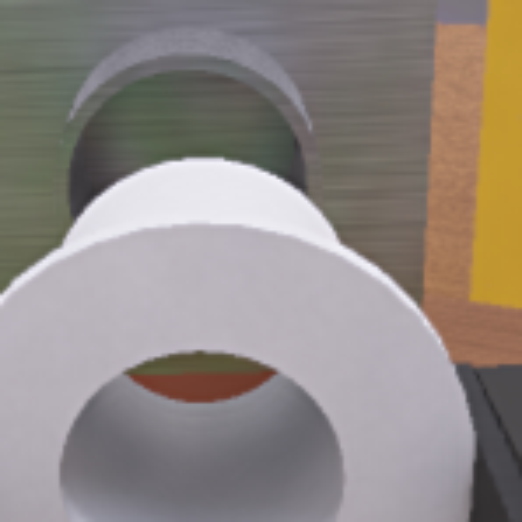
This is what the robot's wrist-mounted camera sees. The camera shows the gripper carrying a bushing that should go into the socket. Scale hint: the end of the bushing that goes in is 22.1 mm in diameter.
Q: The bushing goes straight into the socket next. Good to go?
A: No. Shift the bushing 1.2 mm left. Then guide it straight in.
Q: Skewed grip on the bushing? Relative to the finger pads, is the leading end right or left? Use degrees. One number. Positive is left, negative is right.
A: 0
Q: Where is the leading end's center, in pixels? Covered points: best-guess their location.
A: [200, 306]
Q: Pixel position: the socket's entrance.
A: [186, 189]
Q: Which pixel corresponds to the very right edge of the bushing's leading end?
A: [351, 307]
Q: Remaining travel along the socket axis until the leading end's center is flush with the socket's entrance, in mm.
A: 29.5 mm
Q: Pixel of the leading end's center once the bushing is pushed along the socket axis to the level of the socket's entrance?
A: [199, 191]
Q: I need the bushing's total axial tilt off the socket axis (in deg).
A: 0°
